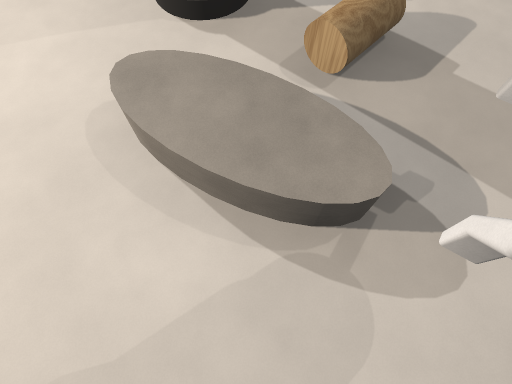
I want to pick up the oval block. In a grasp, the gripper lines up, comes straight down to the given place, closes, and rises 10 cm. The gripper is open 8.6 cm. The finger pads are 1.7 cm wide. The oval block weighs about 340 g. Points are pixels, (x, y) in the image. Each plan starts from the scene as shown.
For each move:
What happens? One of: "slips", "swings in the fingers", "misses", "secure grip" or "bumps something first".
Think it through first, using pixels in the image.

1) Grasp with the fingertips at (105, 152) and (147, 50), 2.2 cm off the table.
Way in: clear.
The fingers overlap it by 1.2 cm from their tips.
They meet a corner or a slope.
That's too steep for friction to hold.
Answer: slips

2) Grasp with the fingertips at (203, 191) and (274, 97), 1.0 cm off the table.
Way in: clear.
The fingers overlap it by 2.5 cm from their tips.
Width at the pads: 7.7 cm
Once gripped, the pads press on it head-on.
Weight: about 340 g
Center of mass: (241, 134), 0.1 cm horizontally from the middle of where it's gripped
The pads can hold that.
Answer: secure grip

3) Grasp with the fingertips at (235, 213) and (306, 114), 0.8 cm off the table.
Way in: clear.
The fingers overlap it by 2.6 cm from their tips.
Width at the pads: 7.5 cm
Once gripped, the pads press on it head-on.
Weight: about 340 g
Center of mass: (241, 134), 2.4 cm horizontally from the middle of where it's gripped
The pads can hold that.
Answer: secure grip
